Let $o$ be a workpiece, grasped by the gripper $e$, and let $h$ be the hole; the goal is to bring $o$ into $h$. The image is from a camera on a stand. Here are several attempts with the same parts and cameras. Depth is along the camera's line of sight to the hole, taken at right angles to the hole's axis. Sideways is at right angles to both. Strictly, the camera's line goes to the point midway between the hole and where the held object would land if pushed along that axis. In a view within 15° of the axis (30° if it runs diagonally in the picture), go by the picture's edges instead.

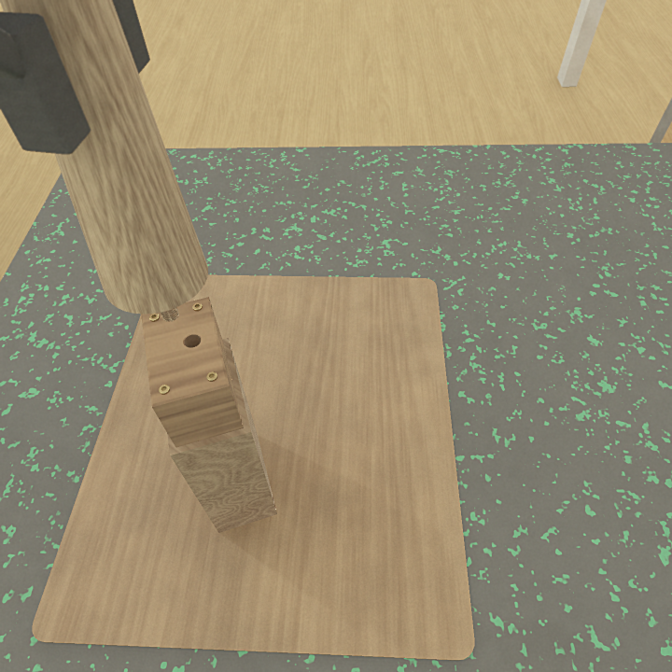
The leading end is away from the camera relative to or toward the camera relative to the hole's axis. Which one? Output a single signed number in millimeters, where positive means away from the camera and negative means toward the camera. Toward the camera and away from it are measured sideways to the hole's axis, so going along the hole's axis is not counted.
-7.9
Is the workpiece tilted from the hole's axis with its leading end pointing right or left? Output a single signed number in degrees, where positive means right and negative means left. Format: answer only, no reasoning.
-2.1
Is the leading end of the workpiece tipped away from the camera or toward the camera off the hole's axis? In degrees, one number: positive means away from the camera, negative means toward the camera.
-2.5
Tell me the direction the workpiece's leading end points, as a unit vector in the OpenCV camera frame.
[0.01, 0.65, 0.76]

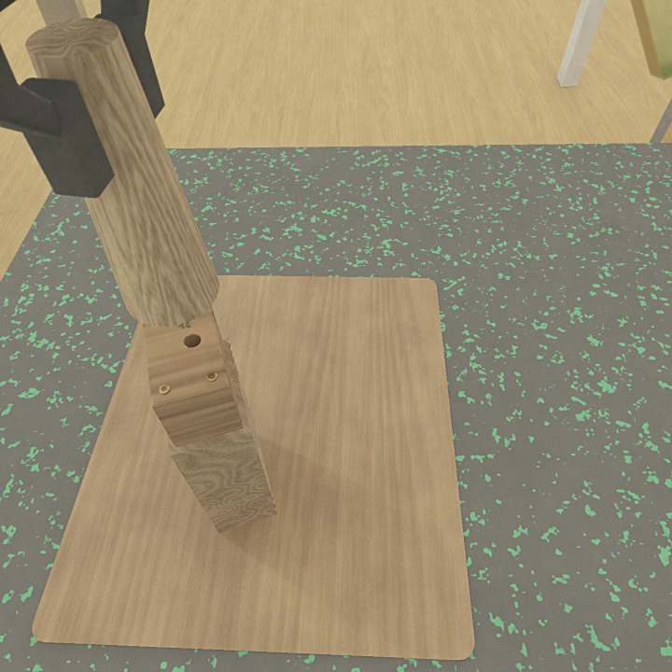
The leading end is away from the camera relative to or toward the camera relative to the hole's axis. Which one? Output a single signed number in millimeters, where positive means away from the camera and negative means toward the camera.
0.0
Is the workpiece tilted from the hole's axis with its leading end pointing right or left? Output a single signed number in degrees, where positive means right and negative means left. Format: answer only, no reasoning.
0.0
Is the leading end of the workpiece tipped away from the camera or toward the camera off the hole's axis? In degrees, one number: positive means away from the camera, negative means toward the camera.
0.0
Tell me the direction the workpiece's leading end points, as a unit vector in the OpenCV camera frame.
[0.02, 0.61, 0.79]

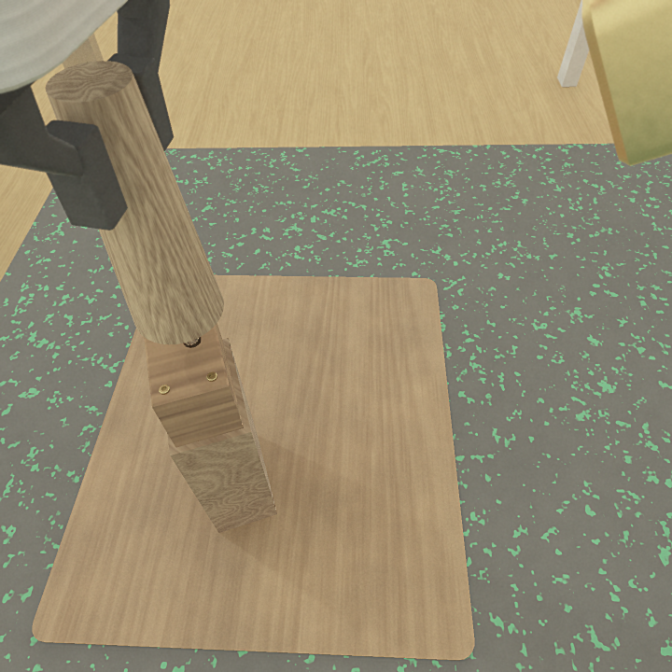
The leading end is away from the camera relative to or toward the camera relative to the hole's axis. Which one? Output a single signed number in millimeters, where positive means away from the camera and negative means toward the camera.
0.2
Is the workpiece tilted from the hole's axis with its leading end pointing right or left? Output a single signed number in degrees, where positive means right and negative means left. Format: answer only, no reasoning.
0.0
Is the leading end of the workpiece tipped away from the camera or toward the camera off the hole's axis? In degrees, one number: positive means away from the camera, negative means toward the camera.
0.0
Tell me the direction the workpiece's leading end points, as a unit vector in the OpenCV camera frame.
[0.02, 0.61, 0.79]

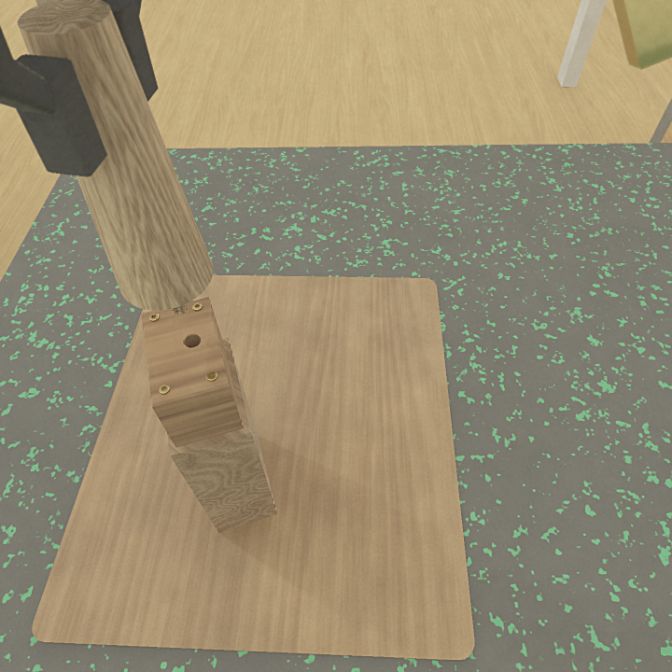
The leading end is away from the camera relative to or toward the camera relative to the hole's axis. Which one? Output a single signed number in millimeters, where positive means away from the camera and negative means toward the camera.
5.7
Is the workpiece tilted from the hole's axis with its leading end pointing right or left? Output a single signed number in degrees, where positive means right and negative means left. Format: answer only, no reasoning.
0.0
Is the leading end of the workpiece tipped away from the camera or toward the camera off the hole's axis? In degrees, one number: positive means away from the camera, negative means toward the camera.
0.0
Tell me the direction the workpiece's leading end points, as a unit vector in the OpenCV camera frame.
[0.02, 0.61, 0.79]

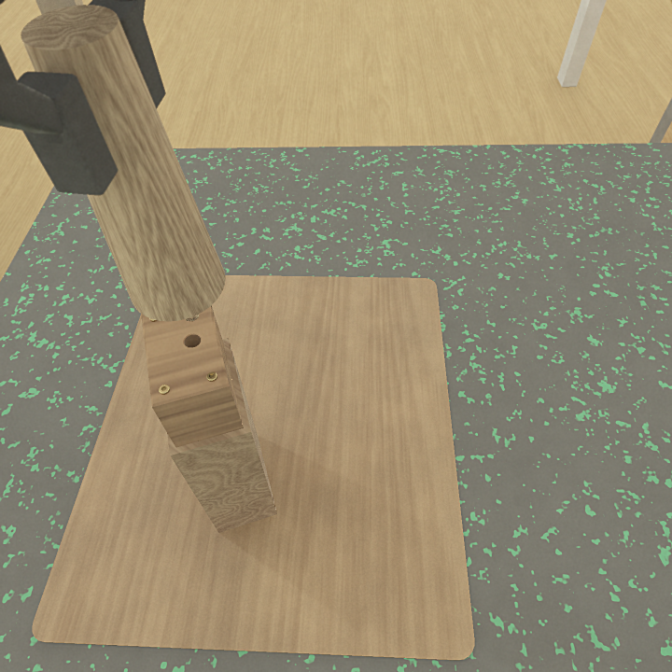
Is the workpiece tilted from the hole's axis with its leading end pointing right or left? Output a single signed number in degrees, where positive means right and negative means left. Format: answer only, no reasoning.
1.5
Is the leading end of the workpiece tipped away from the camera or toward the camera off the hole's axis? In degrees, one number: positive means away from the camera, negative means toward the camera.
2.1
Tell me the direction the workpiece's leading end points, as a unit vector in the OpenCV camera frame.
[0.03, 0.58, 0.82]

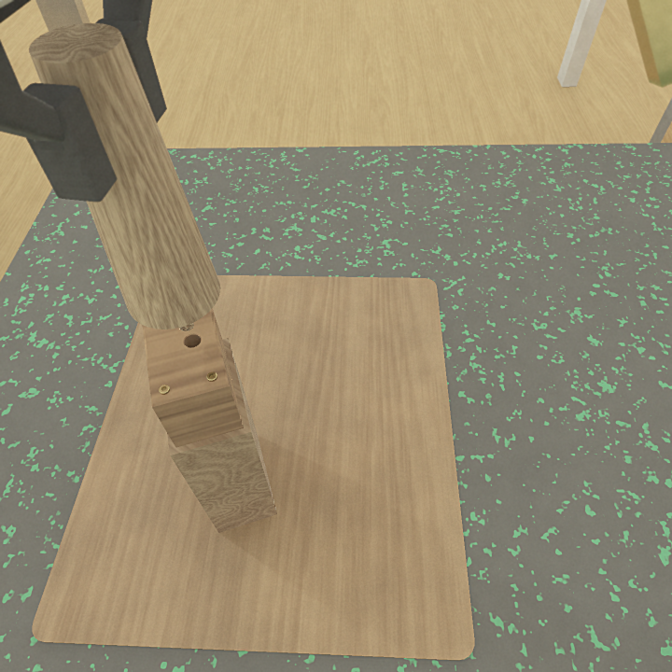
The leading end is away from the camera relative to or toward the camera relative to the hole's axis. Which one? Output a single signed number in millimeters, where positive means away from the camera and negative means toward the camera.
-0.3
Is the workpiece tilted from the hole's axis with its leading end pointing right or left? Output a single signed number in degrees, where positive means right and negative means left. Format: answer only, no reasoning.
0.0
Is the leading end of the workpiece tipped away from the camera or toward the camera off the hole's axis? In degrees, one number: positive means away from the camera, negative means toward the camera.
-0.1
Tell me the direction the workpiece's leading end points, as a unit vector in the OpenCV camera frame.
[0.02, 0.61, 0.79]

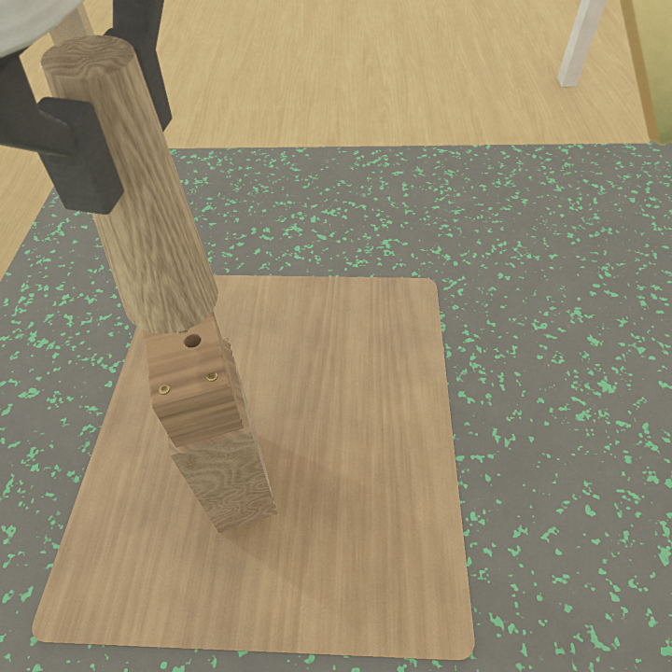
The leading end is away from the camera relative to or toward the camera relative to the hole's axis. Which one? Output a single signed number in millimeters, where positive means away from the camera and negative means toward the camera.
1.3
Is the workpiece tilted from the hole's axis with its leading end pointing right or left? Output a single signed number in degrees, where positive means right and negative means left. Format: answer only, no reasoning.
-1.8
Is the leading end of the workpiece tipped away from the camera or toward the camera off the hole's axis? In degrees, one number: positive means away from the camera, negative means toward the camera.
2.5
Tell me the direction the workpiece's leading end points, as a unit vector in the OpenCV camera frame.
[-0.03, 0.59, 0.81]

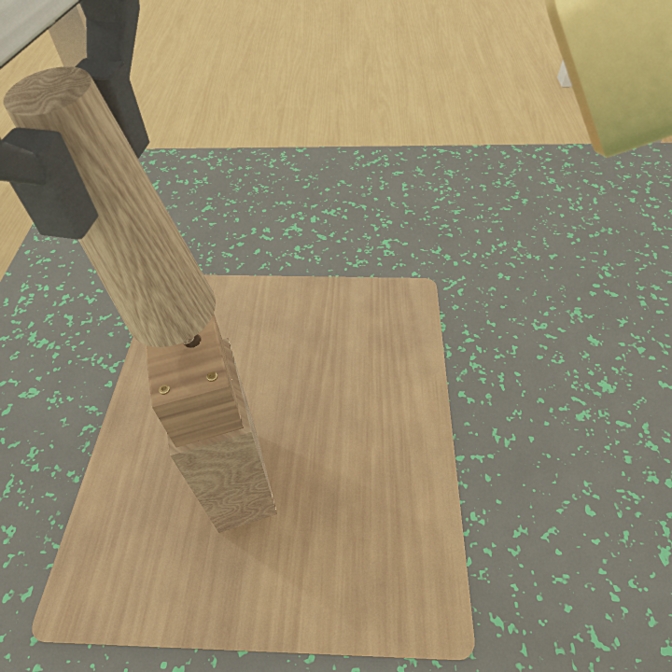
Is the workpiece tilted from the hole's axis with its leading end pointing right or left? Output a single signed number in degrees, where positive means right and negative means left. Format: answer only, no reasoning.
4.6
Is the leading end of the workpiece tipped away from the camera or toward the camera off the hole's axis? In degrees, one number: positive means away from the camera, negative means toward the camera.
1.2
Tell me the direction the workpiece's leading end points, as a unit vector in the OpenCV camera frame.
[0.08, 0.57, 0.82]
